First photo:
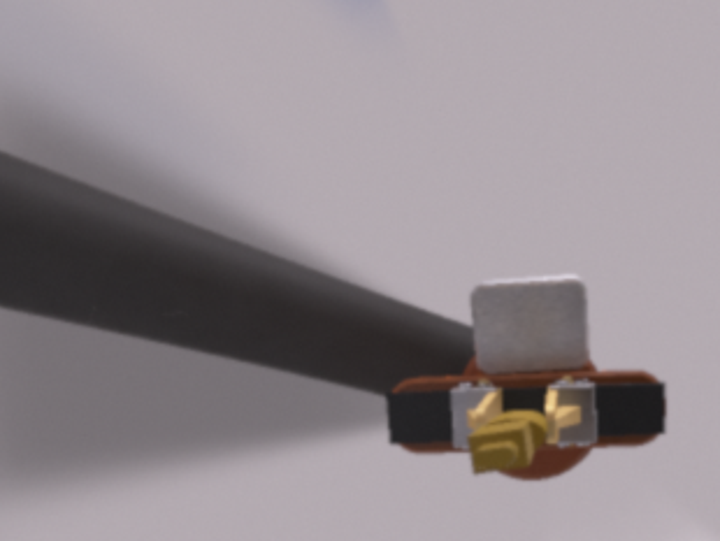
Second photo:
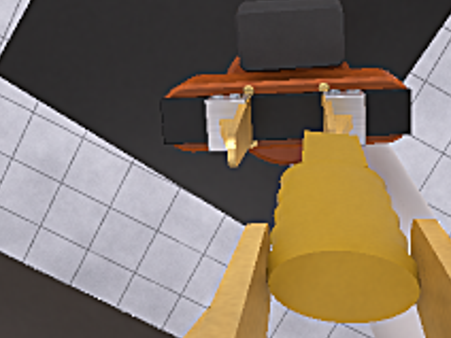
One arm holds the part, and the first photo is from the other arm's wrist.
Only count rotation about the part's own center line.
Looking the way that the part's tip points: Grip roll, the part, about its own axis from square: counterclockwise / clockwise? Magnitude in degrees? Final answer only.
Clockwise, 6°
